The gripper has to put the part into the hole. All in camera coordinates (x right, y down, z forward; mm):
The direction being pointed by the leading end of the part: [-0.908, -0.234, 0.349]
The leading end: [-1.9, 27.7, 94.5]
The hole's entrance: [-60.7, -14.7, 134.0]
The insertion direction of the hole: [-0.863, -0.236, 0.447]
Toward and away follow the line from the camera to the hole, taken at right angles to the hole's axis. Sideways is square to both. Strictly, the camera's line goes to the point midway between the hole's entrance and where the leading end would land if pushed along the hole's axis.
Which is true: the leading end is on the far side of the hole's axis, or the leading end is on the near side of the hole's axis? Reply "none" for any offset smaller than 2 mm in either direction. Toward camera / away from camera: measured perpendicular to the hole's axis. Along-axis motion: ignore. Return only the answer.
none
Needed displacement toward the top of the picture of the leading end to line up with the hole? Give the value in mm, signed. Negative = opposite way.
25.9
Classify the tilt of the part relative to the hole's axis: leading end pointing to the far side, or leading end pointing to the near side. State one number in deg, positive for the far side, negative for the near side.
-6.0
